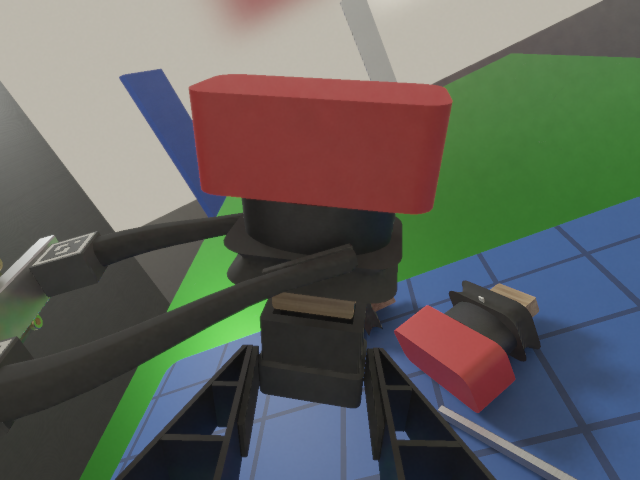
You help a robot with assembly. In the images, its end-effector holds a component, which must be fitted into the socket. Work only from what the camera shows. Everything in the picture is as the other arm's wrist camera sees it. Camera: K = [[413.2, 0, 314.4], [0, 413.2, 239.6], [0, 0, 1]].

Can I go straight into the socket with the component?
Yes. It's lined up and straight, so push it straight in.
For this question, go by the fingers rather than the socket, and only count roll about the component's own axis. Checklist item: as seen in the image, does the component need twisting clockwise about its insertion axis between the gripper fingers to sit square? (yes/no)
No
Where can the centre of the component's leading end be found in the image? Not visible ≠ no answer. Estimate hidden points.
[314, 304]
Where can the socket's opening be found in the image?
[314, 308]
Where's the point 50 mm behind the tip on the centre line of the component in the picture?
[319, 142]
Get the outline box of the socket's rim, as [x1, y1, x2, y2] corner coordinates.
[272, 294, 355, 324]
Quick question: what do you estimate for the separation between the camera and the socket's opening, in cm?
12.8 cm
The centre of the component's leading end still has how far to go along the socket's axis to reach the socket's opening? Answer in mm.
1.7 mm
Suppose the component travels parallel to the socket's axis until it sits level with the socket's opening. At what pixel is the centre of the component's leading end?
[314, 308]
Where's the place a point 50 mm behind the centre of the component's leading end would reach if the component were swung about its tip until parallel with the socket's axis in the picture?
[318, 142]
